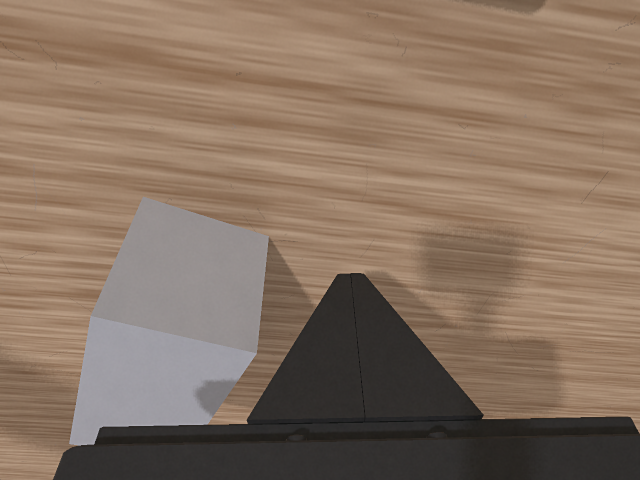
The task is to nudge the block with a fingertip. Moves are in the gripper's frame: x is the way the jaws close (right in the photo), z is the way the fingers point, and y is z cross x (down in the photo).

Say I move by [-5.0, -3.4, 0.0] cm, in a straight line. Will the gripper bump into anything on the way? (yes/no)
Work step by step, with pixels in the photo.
Path of the gripper's tip: [350, 277] to [188, 207]
Height above the table: 3.3 cm to 3.3 cm
Nothing is in the way.
Answer: no
